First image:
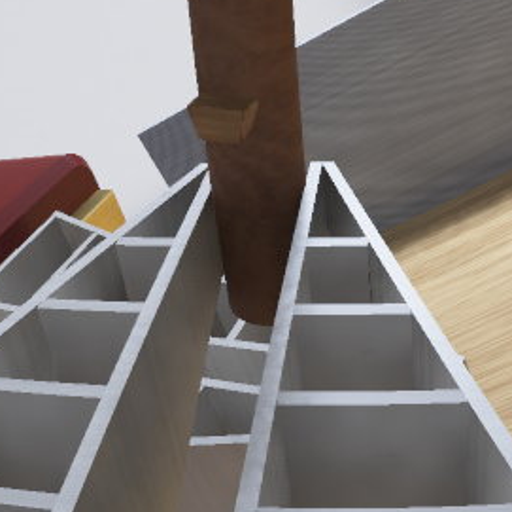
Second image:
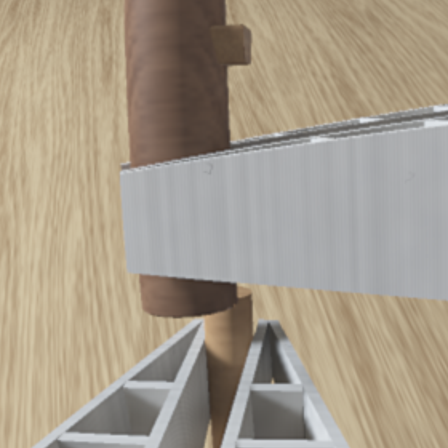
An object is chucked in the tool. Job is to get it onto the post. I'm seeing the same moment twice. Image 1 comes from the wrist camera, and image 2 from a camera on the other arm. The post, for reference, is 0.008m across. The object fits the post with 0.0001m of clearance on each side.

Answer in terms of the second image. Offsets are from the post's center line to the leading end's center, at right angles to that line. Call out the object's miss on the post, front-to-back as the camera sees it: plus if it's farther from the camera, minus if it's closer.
-20 mm
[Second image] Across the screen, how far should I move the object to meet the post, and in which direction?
6 mm to the right
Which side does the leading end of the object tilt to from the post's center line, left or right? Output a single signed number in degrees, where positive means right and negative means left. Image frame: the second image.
1
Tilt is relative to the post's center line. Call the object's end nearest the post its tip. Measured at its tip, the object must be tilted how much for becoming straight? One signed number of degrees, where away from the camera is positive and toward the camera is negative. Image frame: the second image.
+2°
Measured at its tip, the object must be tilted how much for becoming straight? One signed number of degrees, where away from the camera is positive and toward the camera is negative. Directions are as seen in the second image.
+2°
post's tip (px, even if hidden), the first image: x=401, y=347
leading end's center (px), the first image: x=272, y=299
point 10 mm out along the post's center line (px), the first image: x=397, y=293
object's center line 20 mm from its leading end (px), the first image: x=258, y=184
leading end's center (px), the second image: x=190, y=305
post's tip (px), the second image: x=227, y=292
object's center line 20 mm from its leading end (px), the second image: x=180, y=156
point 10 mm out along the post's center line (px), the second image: x=224, y=231
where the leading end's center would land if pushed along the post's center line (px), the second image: x=191, y=331
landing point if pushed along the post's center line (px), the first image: x=276, y=318
